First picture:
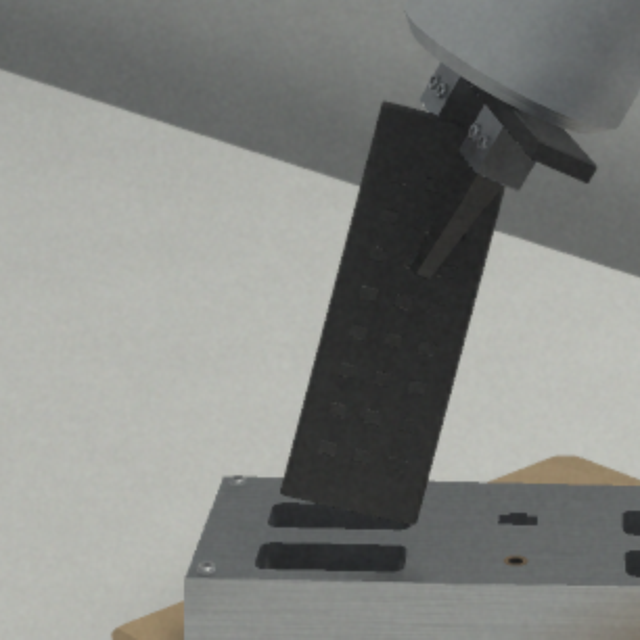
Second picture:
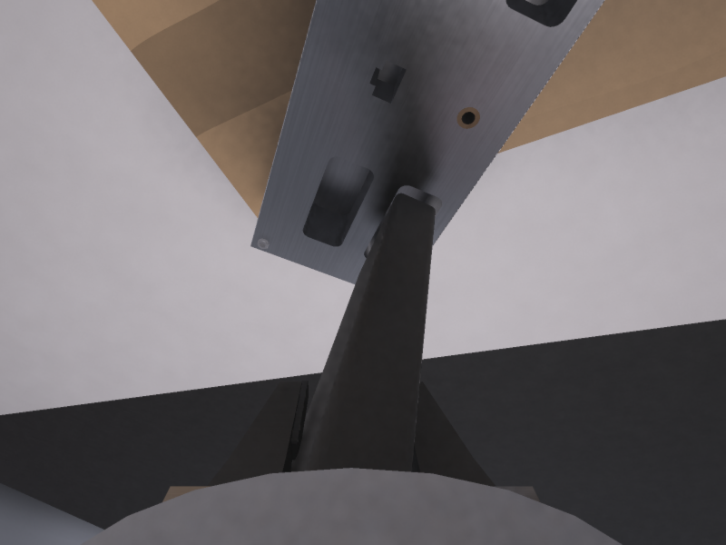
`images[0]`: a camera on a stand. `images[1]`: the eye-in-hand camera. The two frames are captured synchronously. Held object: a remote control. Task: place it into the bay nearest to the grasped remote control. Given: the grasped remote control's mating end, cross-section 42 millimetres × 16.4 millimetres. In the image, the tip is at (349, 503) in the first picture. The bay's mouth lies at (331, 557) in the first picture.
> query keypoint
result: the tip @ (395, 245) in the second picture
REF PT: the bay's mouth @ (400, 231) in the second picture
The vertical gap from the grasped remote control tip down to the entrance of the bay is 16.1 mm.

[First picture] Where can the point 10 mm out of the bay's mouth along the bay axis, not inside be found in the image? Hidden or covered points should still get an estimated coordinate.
(332, 526)
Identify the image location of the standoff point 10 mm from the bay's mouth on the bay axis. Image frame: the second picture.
(398, 246)
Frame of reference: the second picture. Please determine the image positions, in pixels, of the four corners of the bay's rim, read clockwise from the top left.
(402, 182), (445, 200), (398, 271), (361, 257)
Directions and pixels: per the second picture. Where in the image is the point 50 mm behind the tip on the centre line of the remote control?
(376, 317)
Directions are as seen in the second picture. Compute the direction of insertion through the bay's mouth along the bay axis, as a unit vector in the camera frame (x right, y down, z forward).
[0.15, -0.70, 0.70]
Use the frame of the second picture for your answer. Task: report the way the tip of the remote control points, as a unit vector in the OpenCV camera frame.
[0.20, -0.49, 0.85]
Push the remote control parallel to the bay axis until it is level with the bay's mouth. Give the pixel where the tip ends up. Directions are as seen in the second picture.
(397, 220)
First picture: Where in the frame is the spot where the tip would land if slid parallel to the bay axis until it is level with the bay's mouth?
(348, 552)
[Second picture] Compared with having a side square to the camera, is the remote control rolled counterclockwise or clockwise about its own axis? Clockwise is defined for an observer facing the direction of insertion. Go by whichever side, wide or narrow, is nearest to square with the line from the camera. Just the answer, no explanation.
Clockwise
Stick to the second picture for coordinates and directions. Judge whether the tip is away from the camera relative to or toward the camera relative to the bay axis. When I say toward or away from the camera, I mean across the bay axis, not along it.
Toward
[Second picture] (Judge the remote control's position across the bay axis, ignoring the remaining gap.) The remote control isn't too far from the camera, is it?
No, it isn't.
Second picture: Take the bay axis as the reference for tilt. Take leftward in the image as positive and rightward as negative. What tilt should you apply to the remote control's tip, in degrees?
3°
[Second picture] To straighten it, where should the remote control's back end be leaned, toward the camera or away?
It should be leaned away from the camera.
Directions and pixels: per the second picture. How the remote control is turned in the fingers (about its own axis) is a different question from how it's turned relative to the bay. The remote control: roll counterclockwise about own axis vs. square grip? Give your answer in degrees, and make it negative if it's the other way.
-21
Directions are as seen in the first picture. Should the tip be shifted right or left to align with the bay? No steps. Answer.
Left
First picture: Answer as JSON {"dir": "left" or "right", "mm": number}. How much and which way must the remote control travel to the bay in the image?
{"dir": "left", "mm": 5}
